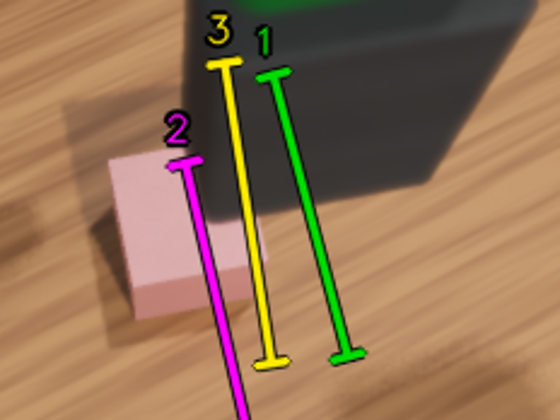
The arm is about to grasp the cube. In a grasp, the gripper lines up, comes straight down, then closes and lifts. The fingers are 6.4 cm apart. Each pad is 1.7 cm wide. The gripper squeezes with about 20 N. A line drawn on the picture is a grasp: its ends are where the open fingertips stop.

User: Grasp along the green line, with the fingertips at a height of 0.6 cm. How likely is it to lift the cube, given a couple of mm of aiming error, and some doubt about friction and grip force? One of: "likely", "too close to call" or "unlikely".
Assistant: unlikely
